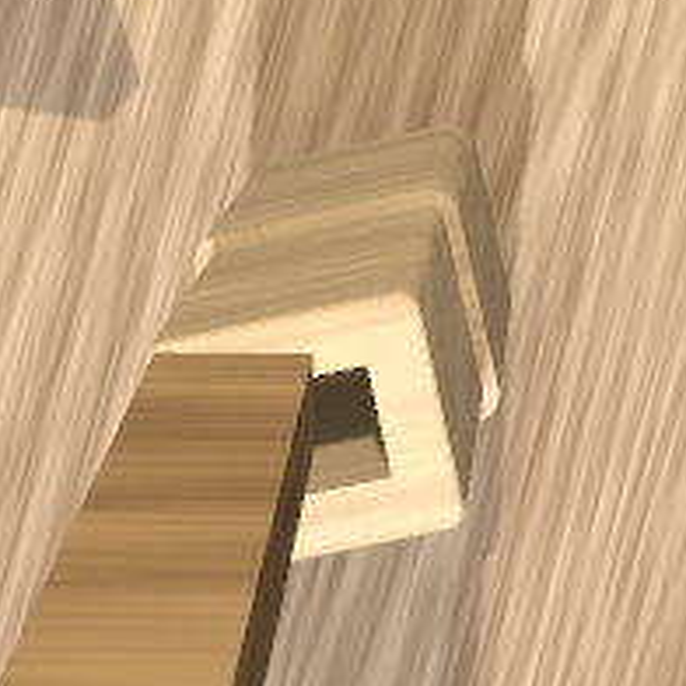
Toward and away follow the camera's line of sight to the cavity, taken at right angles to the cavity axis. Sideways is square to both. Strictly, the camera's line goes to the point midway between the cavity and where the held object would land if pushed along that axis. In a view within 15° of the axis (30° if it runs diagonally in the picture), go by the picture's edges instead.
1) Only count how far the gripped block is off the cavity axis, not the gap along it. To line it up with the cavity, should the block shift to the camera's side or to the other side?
the other side
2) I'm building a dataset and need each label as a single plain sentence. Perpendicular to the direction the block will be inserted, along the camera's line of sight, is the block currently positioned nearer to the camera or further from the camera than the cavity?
It is positioned nearer to the camera.
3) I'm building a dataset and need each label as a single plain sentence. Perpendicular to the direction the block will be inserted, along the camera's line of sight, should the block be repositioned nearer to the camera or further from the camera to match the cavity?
It should be repositioned further from the camera.
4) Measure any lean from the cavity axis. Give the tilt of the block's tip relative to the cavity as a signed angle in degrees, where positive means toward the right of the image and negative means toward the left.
-3.6°
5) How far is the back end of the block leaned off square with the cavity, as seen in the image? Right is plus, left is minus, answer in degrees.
3.6°
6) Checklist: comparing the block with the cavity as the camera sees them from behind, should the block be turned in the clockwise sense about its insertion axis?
No
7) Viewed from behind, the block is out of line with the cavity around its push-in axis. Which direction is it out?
Clockwise
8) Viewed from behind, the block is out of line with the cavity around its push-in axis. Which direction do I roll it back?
Counterclockwise
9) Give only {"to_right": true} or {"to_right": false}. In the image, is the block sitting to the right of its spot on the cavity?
{"to_right": false}
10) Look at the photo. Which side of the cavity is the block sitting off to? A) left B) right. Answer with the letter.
A
